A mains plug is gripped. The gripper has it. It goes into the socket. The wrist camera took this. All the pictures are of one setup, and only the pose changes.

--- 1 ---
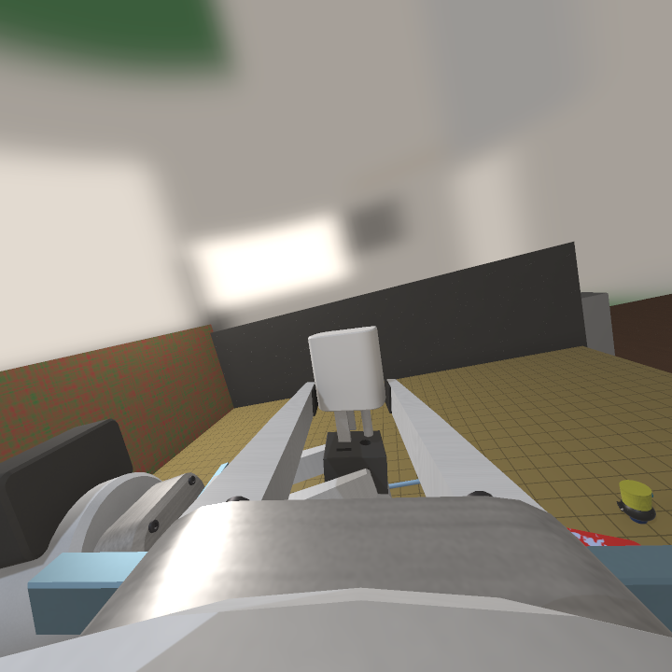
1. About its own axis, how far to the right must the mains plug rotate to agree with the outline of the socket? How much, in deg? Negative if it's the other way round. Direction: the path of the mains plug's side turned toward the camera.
13
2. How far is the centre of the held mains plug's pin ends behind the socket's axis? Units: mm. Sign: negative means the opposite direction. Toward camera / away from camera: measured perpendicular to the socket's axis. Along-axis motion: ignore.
0.5
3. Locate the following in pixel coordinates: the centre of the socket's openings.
[354, 442]
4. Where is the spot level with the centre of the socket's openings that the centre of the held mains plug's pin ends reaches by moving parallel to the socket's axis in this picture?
[357, 442]

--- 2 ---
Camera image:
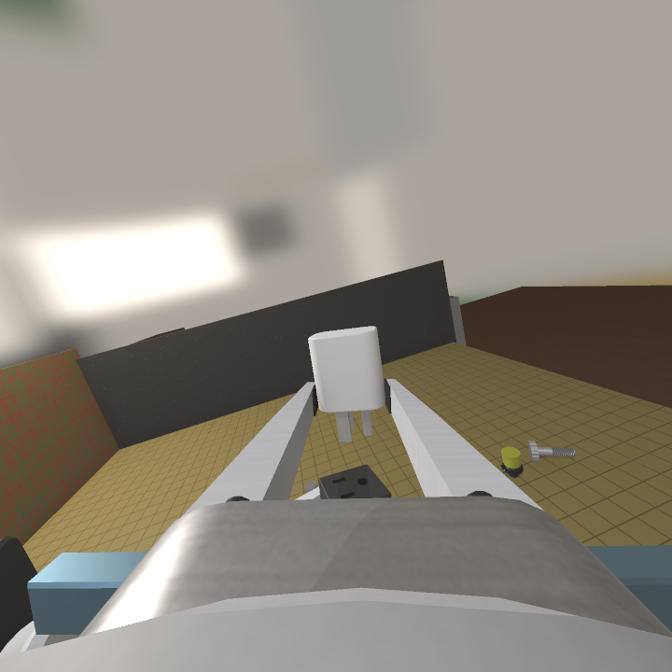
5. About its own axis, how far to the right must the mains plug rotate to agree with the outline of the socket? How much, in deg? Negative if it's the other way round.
30
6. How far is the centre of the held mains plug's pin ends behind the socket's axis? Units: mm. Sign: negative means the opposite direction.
2.2
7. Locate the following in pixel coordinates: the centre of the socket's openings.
[352, 484]
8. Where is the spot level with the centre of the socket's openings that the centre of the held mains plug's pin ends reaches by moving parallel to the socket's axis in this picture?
[361, 481]

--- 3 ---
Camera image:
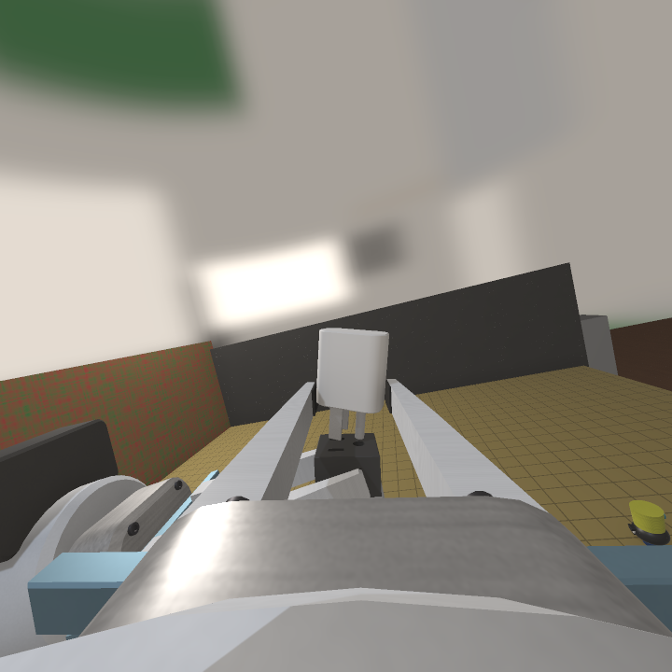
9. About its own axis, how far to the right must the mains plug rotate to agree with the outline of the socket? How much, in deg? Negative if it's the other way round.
15
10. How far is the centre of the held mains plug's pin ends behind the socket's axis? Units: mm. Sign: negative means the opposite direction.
4.8
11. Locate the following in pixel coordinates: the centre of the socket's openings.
[346, 443]
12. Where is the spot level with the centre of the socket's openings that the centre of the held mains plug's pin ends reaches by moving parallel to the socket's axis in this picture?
[348, 439]

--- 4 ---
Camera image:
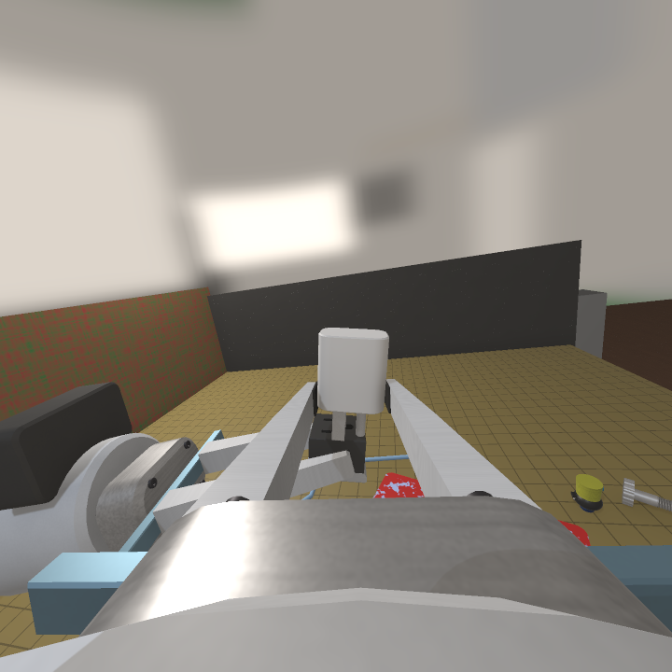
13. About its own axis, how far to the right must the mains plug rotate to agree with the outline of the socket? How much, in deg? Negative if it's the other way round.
3
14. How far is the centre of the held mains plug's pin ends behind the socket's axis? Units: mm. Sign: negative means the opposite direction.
-10.3
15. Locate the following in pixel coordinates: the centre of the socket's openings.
[338, 426]
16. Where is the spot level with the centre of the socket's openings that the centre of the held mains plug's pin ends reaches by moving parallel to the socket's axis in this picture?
[348, 437]

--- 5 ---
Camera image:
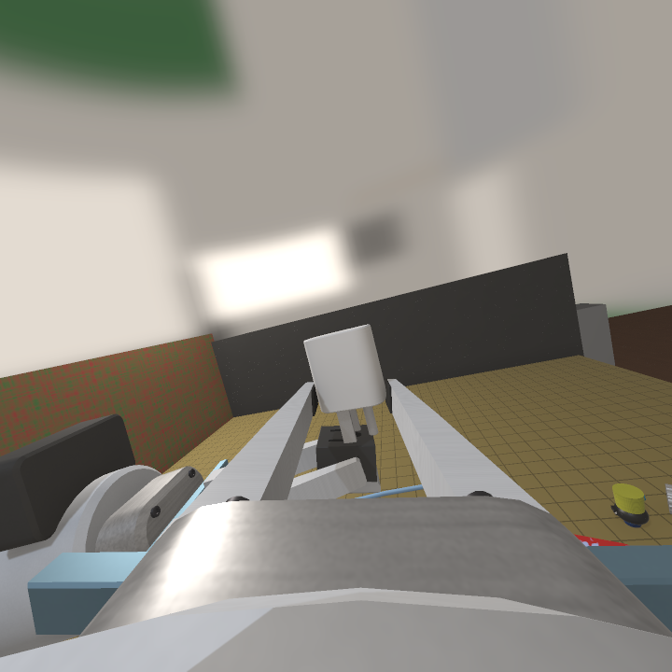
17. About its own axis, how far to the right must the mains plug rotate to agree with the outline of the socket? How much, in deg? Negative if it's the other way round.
12
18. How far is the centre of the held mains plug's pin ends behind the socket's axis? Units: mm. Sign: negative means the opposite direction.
-9.0
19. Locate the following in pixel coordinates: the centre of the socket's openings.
[345, 434]
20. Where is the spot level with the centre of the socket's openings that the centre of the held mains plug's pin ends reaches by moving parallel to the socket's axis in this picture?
[363, 441]

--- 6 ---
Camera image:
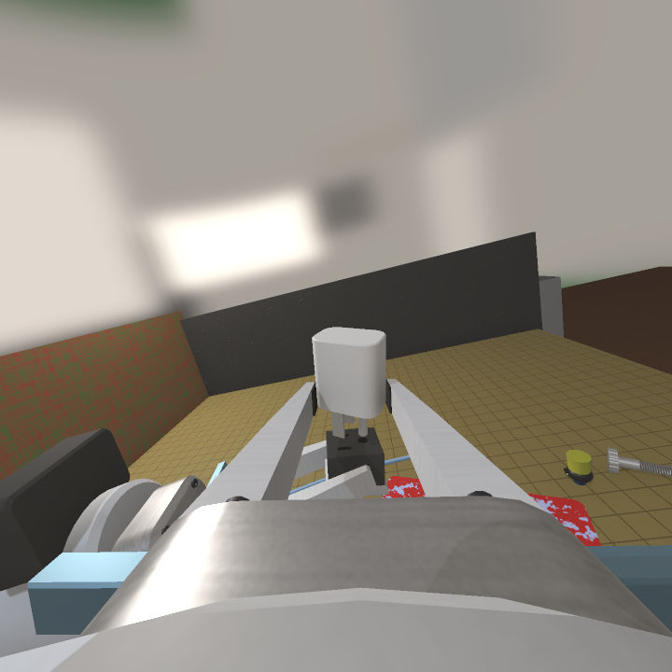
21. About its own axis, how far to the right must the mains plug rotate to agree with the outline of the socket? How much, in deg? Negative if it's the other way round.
29
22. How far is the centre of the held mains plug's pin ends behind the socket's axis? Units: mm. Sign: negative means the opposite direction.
-6.0
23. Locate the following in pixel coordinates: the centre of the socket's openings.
[352, 441]
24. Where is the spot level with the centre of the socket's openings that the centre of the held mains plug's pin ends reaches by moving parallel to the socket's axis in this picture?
[353, 447]

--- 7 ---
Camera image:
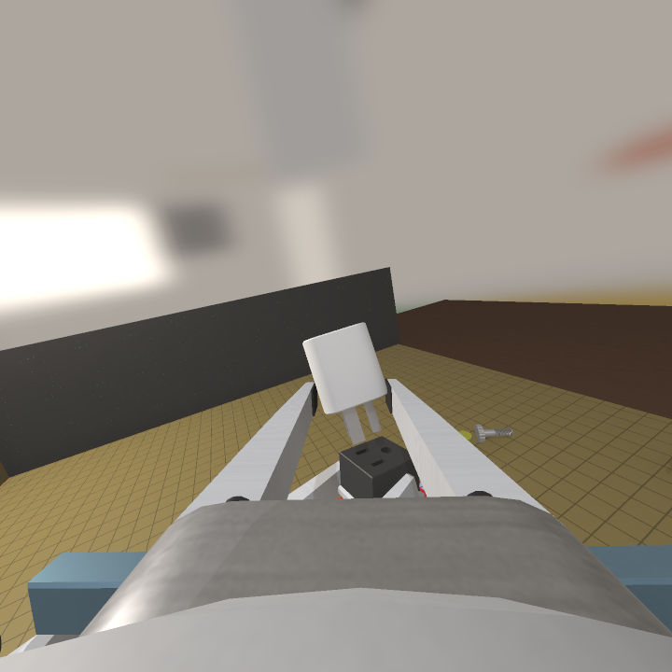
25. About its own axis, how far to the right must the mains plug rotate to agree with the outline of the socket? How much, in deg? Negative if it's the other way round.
23
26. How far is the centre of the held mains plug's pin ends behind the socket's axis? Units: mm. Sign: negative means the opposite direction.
-1.4
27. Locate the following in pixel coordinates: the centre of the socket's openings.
[377, 453]
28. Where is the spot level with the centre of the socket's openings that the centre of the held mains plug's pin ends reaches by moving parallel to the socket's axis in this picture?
[367, 455]

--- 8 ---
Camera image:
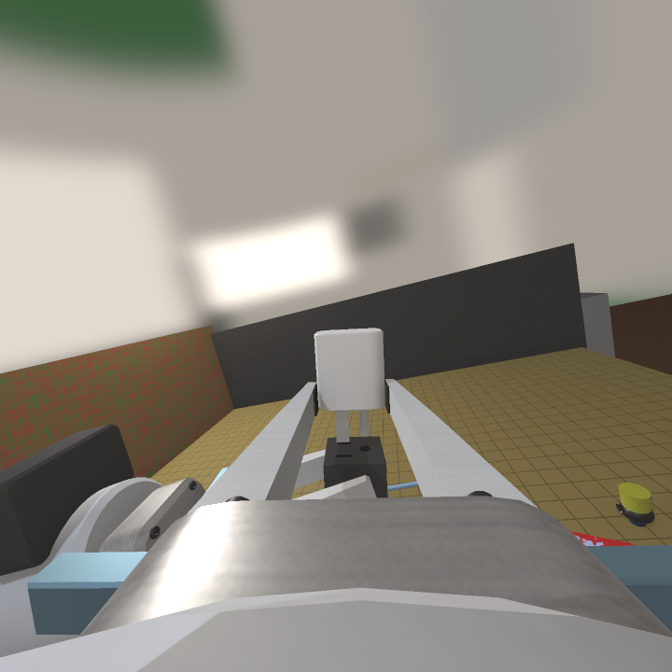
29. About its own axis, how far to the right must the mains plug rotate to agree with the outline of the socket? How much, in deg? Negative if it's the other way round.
0
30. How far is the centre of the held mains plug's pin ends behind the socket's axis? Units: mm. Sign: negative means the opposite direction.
0.0
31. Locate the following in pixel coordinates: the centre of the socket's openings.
[353, 448]
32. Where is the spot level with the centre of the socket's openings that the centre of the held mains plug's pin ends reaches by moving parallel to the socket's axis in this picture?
[353, 448]
